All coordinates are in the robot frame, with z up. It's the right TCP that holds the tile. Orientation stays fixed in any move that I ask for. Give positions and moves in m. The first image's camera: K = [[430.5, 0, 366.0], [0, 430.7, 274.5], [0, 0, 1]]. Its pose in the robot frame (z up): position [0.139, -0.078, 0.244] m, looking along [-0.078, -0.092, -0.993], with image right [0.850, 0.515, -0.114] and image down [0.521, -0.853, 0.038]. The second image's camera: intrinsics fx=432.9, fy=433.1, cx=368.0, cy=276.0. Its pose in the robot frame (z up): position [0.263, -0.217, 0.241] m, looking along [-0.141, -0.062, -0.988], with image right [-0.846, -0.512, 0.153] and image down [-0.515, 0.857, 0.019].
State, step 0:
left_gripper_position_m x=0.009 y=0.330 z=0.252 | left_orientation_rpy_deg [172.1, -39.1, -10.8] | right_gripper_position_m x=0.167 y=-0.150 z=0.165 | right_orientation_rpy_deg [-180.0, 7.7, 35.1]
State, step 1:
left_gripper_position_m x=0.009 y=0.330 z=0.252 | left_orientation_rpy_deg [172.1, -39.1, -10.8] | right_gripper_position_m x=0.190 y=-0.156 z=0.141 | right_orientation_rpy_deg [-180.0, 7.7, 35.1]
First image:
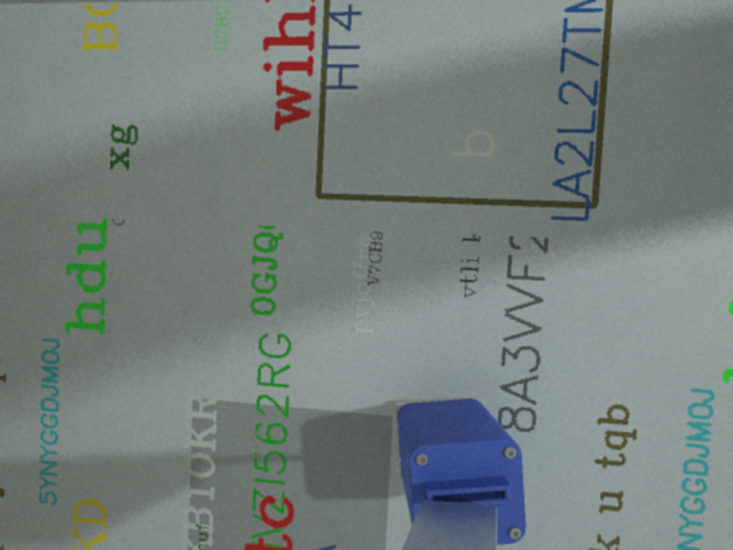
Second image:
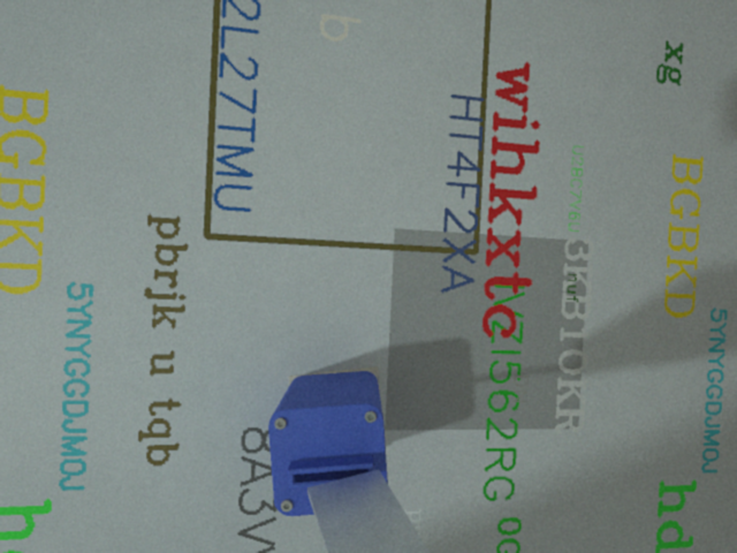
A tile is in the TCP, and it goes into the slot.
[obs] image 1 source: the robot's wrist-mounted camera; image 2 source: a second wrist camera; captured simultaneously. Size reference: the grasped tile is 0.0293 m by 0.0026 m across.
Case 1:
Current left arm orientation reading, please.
[172.1, -39.1, -10.8]
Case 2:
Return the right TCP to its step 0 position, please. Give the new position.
x=0.167 y=-0.150 z=0.165
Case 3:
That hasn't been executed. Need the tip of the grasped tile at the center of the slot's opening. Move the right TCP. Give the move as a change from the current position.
x=0.004 y=0.003 z=-0.005
